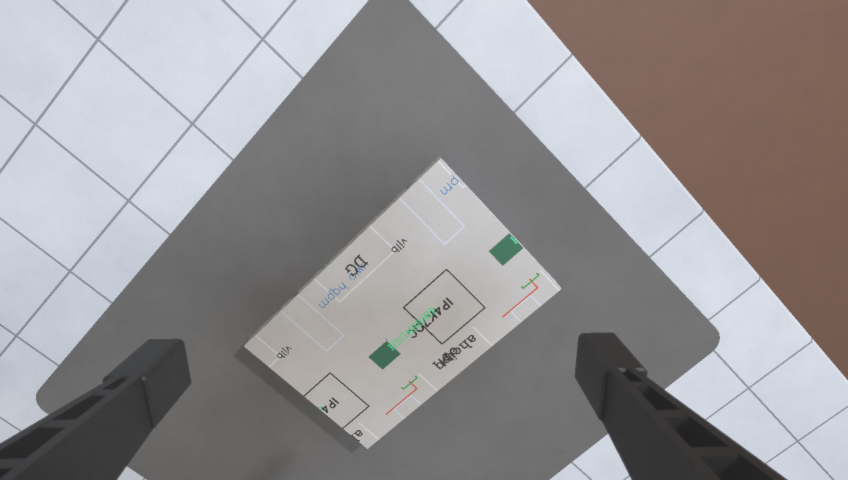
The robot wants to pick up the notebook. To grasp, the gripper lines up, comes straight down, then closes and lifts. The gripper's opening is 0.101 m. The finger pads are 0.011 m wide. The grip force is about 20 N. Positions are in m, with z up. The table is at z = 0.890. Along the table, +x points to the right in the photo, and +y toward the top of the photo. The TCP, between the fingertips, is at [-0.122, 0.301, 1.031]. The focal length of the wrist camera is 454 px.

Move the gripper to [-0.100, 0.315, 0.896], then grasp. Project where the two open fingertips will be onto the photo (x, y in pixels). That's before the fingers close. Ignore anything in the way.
[348, 203] and [535, 201]

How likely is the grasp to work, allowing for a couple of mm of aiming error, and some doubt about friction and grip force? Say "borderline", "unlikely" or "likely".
unlikely
